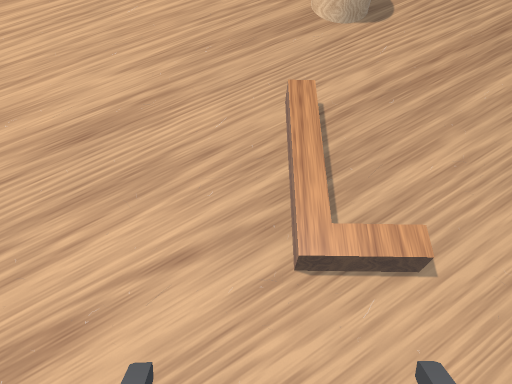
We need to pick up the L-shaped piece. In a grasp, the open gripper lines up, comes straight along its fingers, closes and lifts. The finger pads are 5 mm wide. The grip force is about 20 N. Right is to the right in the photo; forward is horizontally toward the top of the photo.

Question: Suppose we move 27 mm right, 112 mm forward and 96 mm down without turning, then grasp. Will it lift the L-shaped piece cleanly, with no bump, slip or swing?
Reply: Yes

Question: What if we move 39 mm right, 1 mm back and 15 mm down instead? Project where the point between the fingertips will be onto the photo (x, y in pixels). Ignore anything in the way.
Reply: [431, 383]

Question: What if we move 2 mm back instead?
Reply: [286, 379]
